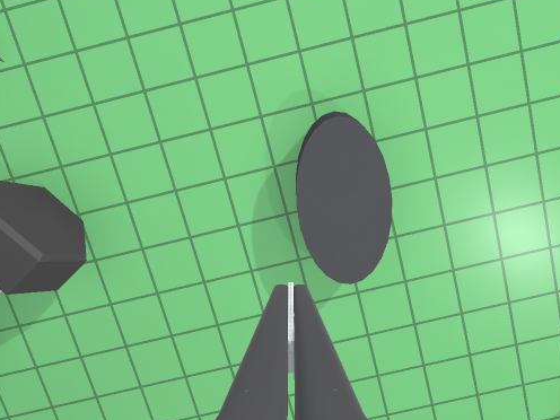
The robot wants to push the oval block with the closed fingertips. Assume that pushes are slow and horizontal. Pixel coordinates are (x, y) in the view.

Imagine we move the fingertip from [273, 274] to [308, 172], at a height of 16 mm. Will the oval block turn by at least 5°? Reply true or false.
true
